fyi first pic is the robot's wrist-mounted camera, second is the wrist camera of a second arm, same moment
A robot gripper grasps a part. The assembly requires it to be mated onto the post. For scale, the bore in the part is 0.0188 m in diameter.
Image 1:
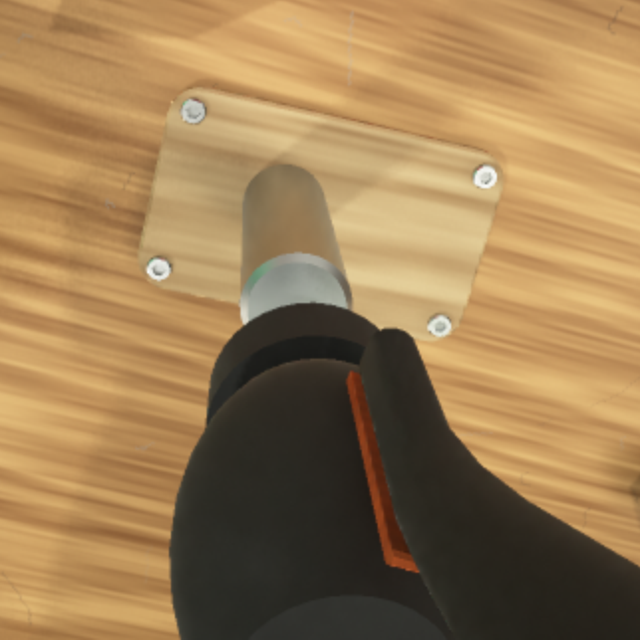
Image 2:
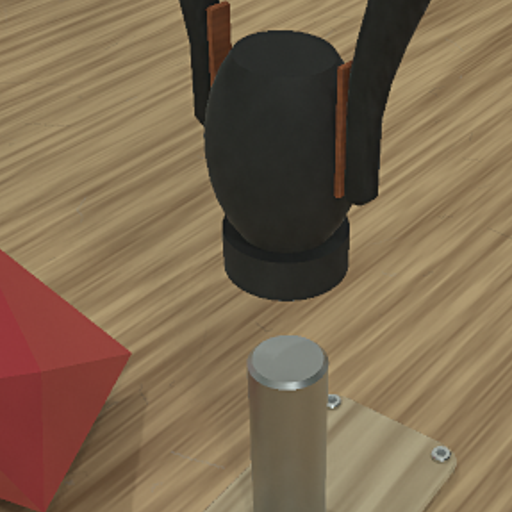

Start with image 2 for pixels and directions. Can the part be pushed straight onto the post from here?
Yes. It's lined up and straight, so push it straight on.
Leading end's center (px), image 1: [307, 392]
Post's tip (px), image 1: [296, 308]
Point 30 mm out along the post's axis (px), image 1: [308, 404]
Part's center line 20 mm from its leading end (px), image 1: [318, 483]
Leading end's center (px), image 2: [286, 263]
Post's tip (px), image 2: [288, 358]
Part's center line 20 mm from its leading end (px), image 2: [286, 183]
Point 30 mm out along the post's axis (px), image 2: [287, 252]
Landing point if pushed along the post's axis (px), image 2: [287, 357]
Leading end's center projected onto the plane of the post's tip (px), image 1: [297, 308]
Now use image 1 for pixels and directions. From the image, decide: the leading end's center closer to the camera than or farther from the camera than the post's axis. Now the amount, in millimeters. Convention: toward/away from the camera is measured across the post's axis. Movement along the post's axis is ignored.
0.1 mm closer
